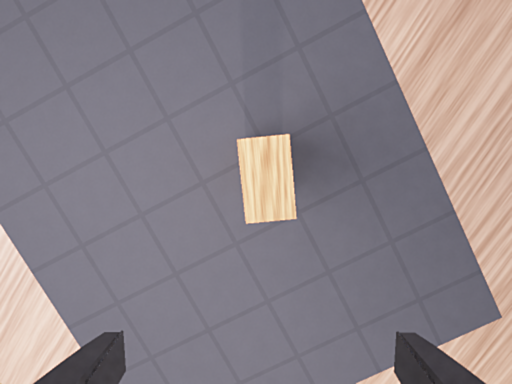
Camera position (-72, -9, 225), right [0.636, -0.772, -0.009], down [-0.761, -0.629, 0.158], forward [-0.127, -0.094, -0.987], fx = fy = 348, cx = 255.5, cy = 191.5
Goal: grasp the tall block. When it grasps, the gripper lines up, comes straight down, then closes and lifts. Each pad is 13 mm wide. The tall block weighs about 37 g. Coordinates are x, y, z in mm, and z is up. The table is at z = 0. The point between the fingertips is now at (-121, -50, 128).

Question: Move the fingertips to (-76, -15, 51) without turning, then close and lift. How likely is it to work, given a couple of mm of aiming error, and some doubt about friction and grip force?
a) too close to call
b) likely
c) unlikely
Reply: b

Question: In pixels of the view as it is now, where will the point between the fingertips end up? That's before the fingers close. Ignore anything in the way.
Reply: (261, 150)

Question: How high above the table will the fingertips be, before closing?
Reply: 51 mm

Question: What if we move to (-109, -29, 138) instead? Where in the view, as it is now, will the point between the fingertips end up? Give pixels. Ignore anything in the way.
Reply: (227, 294)

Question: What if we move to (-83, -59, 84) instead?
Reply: (332, 234)

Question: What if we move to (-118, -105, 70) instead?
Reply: (350, 339)

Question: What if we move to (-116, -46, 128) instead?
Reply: (258, 331)

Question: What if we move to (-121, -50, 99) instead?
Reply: (259, 304)

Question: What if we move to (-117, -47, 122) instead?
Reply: (259, 323)
